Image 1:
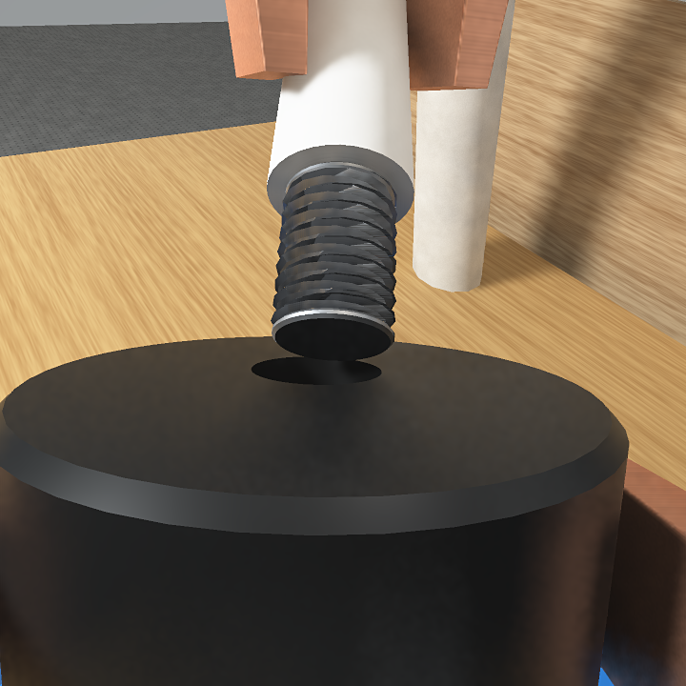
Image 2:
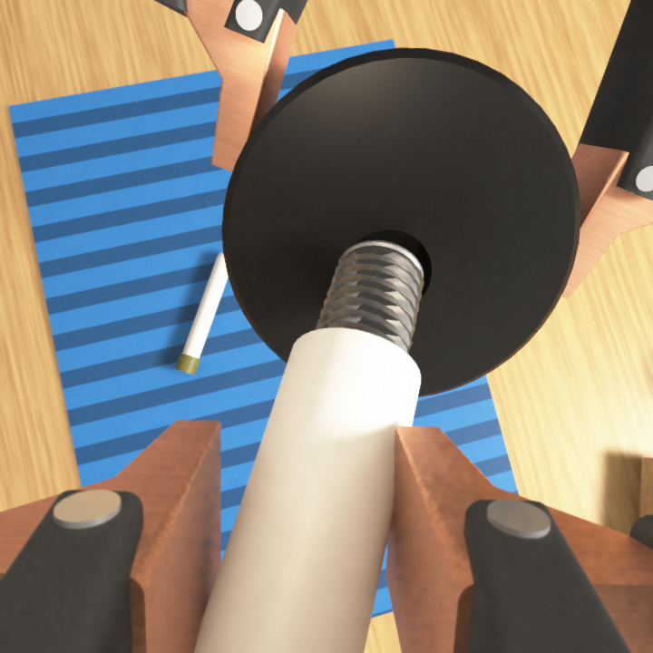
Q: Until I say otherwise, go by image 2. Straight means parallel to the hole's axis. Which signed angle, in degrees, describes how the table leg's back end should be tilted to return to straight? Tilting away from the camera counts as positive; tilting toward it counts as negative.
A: -25.9°

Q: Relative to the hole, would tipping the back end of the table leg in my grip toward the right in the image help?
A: Yes

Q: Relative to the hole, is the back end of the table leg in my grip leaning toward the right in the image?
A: No

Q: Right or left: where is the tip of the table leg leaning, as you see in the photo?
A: right

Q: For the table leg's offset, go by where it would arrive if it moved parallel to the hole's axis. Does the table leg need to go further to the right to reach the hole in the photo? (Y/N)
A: Y

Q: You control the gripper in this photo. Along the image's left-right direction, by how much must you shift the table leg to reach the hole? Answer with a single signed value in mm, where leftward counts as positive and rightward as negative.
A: -1.0 mm

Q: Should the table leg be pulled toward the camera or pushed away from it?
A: pushed
